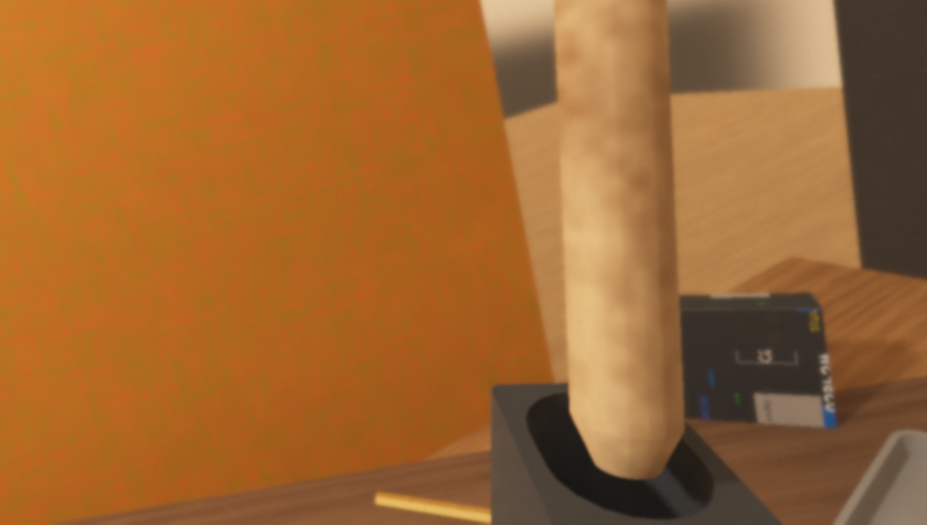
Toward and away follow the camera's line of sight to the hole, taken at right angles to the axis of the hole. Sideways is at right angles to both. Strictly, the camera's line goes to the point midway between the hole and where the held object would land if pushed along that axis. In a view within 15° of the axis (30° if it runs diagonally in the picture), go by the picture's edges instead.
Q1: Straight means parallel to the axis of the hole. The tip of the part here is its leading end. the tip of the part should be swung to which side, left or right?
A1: left
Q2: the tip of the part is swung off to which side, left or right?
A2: right
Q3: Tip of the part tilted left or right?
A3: Right
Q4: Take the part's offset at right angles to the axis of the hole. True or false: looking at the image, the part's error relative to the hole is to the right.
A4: True
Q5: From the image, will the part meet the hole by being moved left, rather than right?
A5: Yes
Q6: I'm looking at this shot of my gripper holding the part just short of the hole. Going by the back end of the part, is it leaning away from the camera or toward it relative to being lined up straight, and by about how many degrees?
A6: Away from the camera, 10°
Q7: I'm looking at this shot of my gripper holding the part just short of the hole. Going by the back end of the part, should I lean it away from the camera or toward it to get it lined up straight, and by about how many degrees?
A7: Toward the camera, 10°
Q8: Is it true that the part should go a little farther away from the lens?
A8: Yes
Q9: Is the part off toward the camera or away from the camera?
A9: toward the camera
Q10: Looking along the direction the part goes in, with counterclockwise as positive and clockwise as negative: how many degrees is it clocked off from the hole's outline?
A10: -20°
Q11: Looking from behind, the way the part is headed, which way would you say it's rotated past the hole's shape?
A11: Clockwise.
